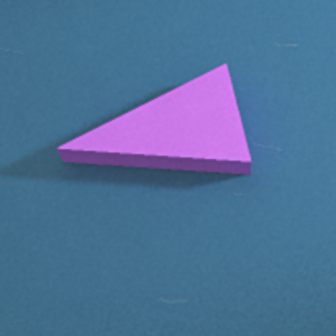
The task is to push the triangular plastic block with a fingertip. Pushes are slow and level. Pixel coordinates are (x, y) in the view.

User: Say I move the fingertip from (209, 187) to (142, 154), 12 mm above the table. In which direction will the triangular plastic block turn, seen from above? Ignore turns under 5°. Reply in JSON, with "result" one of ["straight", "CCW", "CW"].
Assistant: {"result": "CW"}
